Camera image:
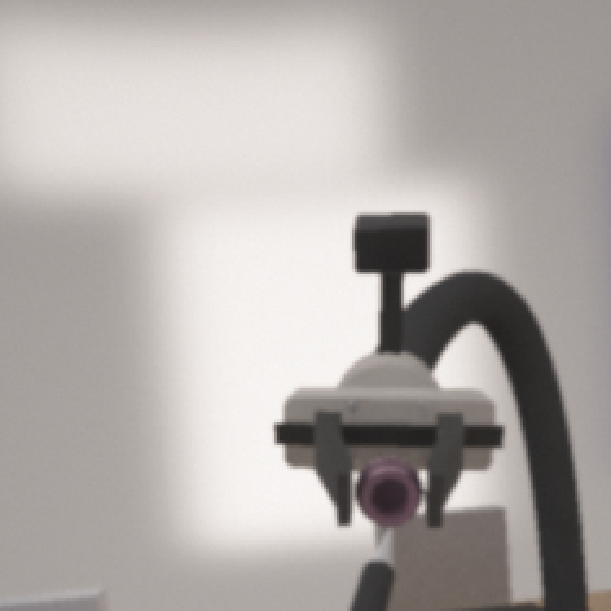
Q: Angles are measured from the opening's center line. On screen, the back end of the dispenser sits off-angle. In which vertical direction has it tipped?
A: Down

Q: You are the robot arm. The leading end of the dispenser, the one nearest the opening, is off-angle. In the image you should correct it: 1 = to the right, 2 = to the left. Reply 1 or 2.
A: 2

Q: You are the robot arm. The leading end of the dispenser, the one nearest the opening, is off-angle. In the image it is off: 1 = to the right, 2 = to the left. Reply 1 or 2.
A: 1

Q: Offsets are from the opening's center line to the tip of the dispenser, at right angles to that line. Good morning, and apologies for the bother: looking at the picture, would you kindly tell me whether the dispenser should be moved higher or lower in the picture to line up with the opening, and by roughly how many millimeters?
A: Higher, by 8 mm

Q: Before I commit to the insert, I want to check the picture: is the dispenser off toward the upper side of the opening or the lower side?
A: It's off toward the lower side in the picture.
